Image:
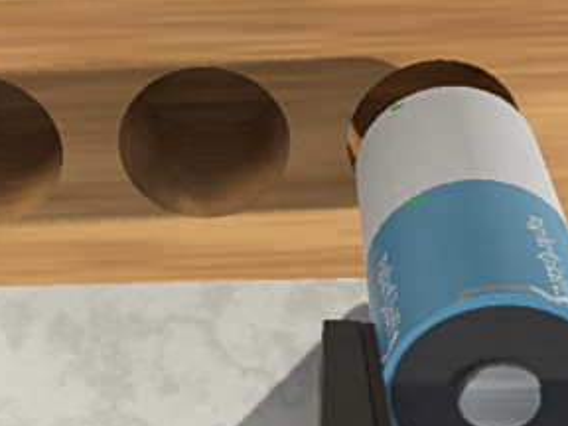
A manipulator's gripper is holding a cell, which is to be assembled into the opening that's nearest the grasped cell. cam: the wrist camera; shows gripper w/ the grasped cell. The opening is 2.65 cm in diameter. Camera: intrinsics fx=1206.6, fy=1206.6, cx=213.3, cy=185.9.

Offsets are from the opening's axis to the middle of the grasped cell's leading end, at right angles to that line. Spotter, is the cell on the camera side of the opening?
Yes
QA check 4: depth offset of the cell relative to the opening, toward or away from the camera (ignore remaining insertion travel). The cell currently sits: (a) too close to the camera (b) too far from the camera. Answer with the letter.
a
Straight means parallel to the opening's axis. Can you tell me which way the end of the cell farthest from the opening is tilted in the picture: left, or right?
Left
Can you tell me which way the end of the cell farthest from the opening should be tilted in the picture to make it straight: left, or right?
Right
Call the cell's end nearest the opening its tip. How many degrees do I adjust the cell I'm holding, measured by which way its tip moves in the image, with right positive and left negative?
-2°
